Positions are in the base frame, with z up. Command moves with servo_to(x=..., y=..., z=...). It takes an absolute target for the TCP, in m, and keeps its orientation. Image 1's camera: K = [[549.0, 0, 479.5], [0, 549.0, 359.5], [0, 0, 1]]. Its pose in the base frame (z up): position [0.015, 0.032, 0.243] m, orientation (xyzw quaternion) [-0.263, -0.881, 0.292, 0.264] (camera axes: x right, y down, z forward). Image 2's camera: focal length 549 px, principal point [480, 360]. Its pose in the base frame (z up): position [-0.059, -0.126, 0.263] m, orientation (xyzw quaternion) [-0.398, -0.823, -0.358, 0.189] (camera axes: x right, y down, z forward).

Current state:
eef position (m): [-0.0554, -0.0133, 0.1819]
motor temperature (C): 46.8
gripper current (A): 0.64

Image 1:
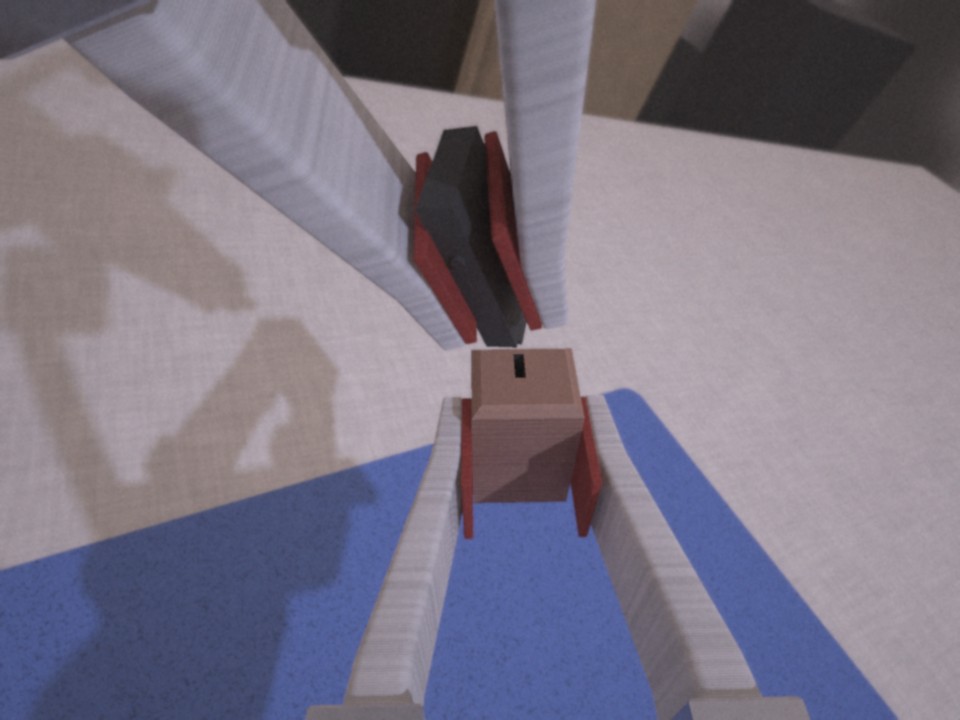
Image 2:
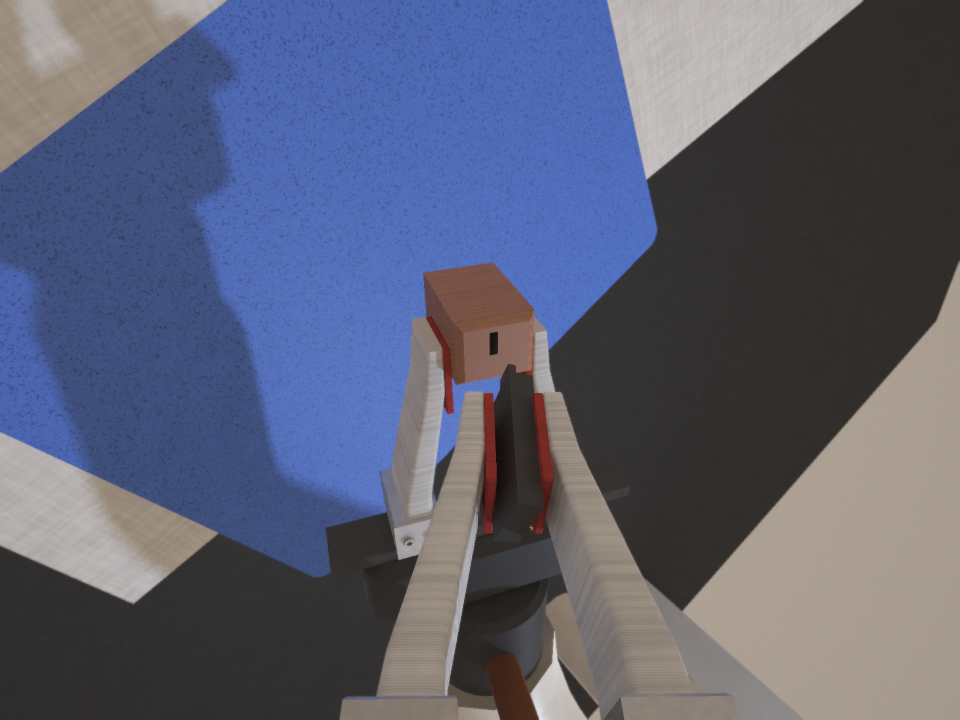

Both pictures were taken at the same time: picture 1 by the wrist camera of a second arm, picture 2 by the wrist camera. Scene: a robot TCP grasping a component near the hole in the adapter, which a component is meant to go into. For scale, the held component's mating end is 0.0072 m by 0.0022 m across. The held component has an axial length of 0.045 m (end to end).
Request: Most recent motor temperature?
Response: 46.8 C
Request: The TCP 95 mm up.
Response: servo_to(x=-0.0554, y=-0.0133, z=0.2769)
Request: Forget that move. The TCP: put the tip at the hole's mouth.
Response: servo_to(x=-0.0600, y=-0.0117, z=0.1699)
